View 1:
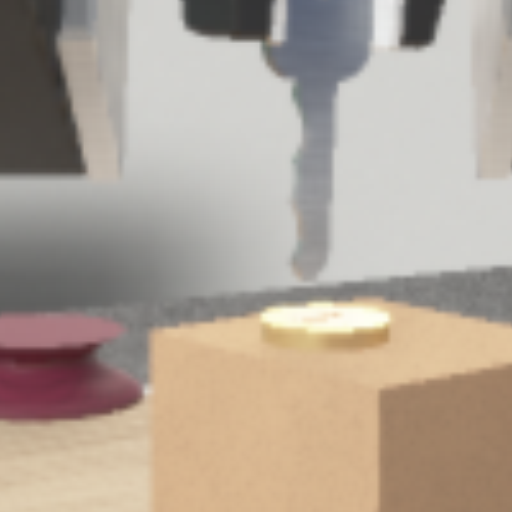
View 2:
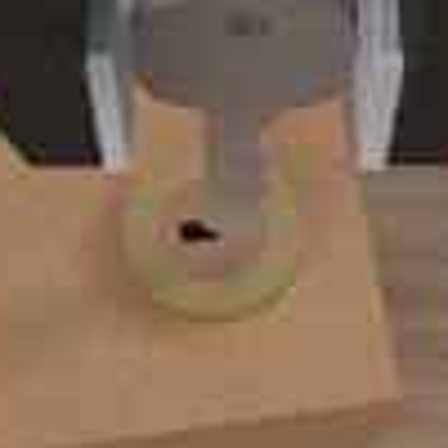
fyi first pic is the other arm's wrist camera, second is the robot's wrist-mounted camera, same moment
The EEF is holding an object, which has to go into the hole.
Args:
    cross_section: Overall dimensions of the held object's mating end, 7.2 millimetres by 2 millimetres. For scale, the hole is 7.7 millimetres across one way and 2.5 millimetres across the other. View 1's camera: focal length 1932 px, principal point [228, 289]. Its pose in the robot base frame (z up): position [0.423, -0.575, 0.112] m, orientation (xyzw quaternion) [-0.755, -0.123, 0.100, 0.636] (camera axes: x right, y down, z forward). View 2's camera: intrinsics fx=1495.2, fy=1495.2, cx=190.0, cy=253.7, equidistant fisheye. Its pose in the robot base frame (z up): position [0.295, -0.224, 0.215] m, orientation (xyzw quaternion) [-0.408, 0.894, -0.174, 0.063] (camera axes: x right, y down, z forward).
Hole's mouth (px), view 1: [325, 317]
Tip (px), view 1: [306, 279]
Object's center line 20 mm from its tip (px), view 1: [311, 158]
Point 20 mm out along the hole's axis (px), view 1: [327, 196]
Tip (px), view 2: [234, 230]
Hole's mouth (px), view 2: [212, 229]
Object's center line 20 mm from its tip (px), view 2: [239, 153]
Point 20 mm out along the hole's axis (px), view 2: [220, 157]
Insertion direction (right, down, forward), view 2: [-0.03, 0.36, 0.93]
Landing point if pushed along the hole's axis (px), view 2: [231, 249]
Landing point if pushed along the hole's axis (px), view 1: [305, 316]

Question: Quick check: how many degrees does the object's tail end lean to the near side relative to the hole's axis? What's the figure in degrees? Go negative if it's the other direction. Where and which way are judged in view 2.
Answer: 0

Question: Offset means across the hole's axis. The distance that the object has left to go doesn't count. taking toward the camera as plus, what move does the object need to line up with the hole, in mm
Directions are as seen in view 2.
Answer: -2.2 mm

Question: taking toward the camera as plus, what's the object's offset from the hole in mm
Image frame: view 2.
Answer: +2.2 mm

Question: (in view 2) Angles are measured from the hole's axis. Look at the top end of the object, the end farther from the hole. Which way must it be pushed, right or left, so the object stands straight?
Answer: Right

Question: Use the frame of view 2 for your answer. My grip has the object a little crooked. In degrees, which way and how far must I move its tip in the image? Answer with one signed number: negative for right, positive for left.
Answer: 2°

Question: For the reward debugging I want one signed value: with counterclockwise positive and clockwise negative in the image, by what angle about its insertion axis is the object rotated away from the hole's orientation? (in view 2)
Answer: -10°

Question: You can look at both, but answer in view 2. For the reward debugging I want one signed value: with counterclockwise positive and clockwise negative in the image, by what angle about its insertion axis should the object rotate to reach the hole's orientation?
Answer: 10°
